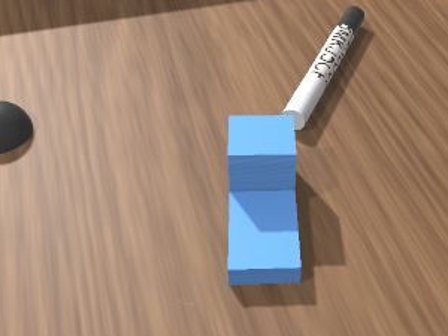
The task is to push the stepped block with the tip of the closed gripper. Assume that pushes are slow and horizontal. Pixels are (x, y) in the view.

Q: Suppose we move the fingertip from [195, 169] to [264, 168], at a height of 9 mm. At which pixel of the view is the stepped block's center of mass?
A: [262, 184]

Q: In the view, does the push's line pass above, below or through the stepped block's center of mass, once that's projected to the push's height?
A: Above it

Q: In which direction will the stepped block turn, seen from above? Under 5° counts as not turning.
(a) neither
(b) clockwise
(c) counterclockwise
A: b
